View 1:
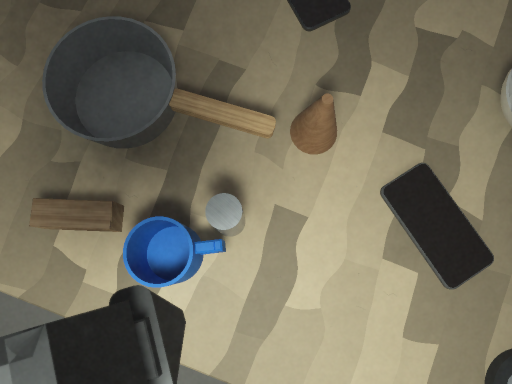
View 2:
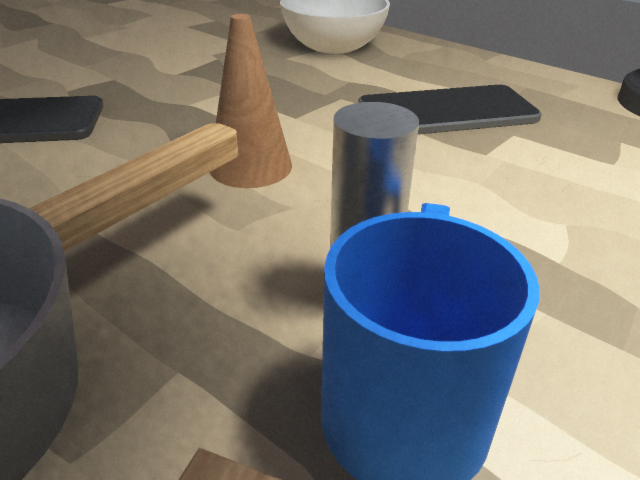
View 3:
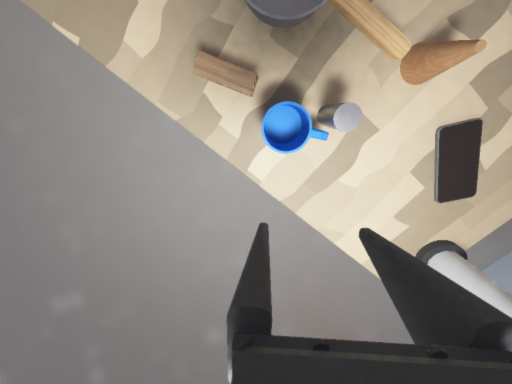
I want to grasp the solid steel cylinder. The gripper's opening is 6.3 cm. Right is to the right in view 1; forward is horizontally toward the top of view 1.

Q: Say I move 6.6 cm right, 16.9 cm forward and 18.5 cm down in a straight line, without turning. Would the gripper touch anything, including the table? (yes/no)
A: no
